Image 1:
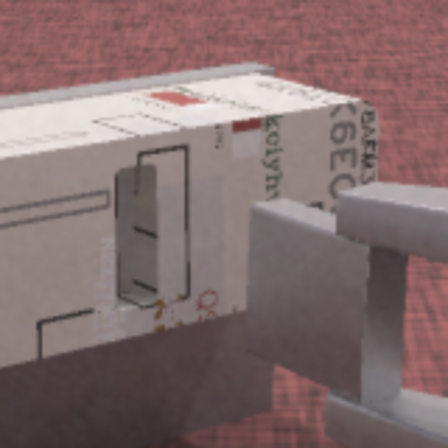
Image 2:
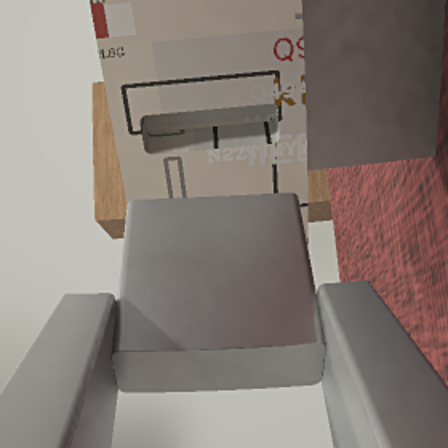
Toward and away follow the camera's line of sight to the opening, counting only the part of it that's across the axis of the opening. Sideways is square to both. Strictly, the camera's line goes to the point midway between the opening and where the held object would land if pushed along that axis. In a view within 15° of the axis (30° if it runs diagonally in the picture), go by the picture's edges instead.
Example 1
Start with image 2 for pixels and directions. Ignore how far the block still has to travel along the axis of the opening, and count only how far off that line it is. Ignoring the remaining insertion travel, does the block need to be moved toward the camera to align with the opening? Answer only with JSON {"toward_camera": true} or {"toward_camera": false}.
{"toward_camera": false}
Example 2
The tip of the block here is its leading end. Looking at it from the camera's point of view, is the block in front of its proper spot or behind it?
front
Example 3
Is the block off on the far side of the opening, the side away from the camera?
No
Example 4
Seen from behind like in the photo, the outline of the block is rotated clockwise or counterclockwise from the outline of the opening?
clockwise
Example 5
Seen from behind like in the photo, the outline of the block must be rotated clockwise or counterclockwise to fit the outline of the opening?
counterclockwise
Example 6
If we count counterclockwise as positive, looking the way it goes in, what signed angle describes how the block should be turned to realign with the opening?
3°
